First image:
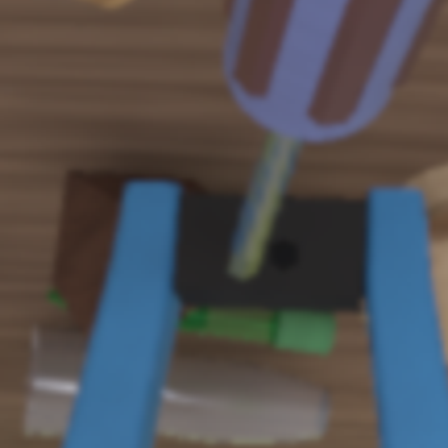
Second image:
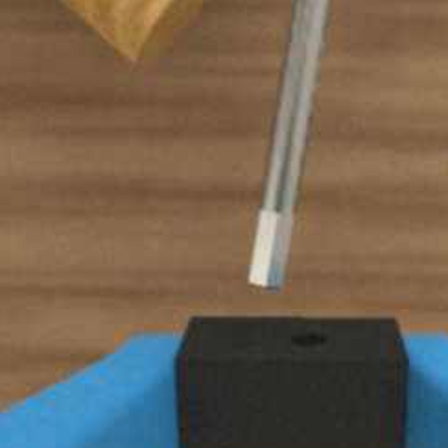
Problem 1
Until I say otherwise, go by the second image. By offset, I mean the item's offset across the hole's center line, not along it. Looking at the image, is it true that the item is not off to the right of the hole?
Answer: Yes

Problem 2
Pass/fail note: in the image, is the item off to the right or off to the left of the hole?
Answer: Off to the left

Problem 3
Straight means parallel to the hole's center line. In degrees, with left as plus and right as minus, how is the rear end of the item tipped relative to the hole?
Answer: -10°

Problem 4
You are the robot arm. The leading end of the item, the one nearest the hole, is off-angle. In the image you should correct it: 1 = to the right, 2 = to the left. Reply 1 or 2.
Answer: 1

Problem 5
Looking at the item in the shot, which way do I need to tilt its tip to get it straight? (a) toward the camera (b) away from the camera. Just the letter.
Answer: b

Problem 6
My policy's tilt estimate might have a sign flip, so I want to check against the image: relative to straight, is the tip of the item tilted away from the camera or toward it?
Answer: The tip is tilted toward the camera.

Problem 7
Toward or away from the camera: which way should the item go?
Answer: Away from the camera
